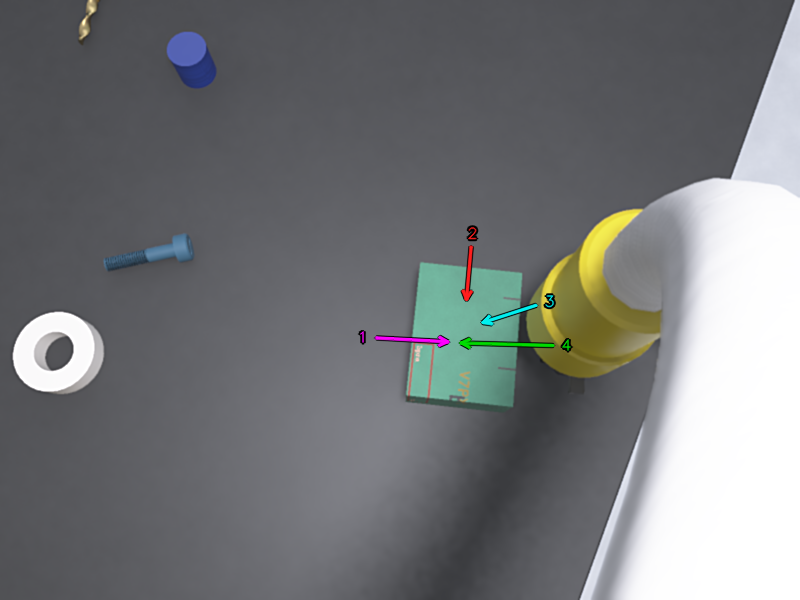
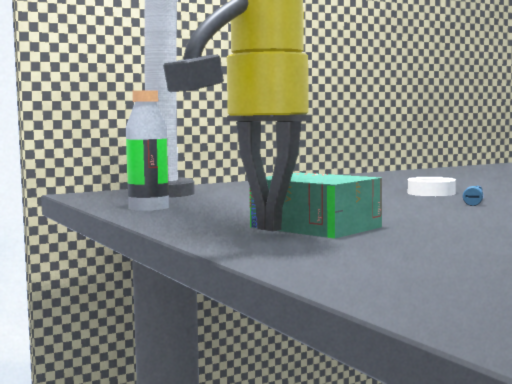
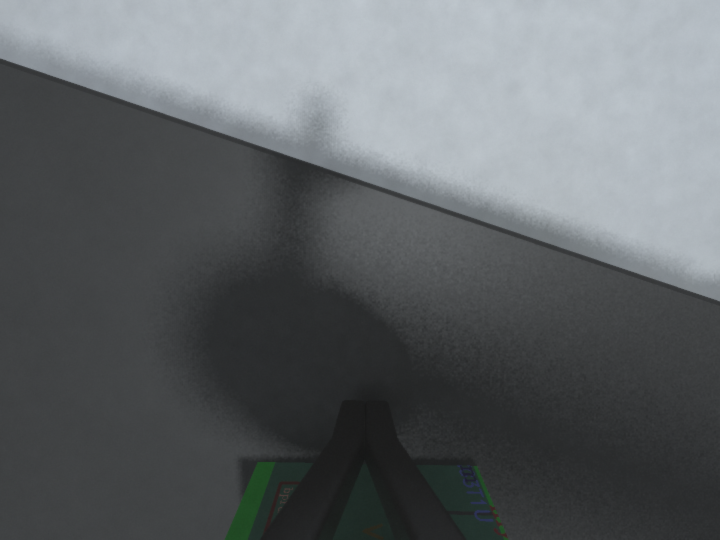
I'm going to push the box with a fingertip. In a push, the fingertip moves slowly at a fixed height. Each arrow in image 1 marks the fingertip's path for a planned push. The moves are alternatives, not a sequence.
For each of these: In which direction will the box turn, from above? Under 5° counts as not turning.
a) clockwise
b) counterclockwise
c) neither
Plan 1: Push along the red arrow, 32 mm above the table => c
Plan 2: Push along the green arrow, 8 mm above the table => c
